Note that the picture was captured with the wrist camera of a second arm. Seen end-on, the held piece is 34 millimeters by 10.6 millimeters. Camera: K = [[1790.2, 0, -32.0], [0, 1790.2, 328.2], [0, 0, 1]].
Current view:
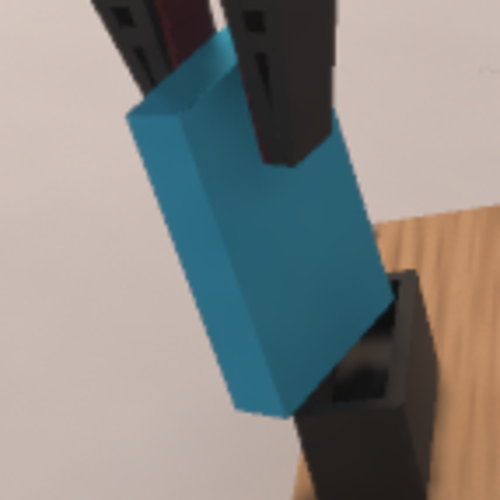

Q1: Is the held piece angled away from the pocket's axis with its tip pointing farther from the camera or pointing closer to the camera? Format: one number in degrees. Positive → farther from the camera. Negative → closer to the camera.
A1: +1
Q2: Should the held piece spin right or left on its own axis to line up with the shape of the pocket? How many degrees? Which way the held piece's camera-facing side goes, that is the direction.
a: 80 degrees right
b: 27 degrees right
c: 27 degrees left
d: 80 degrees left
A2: b
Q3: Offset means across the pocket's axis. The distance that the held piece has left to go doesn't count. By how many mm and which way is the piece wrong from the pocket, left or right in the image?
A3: 7.2 mm left
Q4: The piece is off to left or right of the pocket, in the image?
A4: Left
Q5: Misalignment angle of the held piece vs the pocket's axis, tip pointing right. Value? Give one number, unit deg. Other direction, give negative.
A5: +3
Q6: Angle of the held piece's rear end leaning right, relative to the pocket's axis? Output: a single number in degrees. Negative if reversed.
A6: -3
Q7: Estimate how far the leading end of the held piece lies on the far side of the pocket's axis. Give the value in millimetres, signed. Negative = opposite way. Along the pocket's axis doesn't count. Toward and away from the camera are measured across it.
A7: -2.9
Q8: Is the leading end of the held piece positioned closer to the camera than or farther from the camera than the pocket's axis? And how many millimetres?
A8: Closer, 2.9 mm
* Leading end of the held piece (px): (316, 355)
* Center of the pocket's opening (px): (357, 340)
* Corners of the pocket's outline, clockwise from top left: (331, 288), (400, 279), (385, 397), (310, 405)
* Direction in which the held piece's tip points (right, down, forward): [0.36, 0.80, 0.47]
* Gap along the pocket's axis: 1.0 mm
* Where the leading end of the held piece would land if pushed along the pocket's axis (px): (317, 359)
